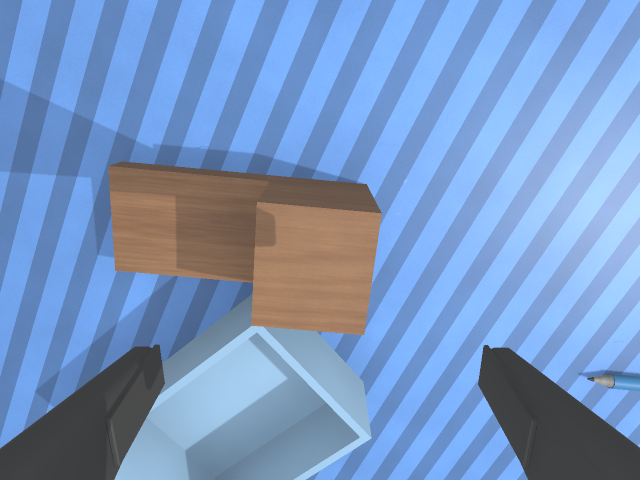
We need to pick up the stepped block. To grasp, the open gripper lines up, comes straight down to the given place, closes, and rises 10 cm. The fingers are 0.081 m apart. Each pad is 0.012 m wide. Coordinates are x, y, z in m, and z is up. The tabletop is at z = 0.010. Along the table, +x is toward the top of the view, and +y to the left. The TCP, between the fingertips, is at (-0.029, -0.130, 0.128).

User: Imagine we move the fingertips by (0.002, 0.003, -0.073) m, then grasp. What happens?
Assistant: It's held firmly, and lifts cleanly.

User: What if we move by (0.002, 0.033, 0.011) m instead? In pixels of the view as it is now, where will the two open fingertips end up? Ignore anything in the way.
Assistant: (0, 387) and (354, 388)

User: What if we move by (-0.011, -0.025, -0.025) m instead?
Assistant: (274, 346) and (527, 346)

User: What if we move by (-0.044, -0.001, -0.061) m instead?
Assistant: (228, 367) and (419, 368)

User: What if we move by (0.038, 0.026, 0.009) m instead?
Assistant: (0, 230) and (392, 231)

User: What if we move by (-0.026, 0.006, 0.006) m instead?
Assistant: (143, 462) and (451, 463)

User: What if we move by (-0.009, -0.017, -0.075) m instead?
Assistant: (267, 277) and (456, 277)
